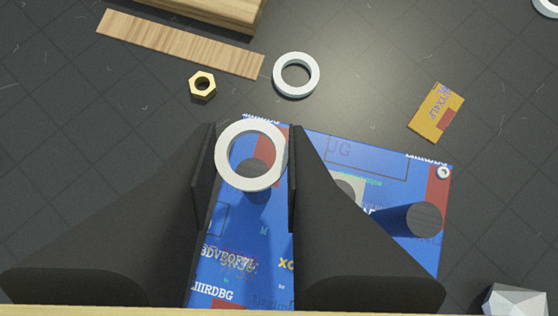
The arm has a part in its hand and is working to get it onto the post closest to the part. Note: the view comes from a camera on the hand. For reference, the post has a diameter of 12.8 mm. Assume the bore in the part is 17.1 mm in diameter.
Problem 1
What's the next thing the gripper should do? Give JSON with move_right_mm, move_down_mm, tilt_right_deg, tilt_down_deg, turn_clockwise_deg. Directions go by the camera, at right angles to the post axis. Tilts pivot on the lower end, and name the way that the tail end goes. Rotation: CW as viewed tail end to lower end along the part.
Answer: {"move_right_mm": -0.1, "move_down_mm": 6.3, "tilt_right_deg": 2, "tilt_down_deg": 0, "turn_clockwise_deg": 0}

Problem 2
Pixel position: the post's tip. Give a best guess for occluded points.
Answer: (252, 175)

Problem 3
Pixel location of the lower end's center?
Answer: (252, 156)

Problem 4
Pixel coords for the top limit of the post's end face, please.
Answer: (252, 157)

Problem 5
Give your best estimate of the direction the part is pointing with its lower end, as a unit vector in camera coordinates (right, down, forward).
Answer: [0.01, 0.22, 0.97]

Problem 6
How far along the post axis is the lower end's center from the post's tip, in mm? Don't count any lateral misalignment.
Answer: Can't tell exactly when looking along the axis: roughly 0 to 11 mm. A side view would help.

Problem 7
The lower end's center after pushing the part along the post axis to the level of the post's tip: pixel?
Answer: (252, 157)
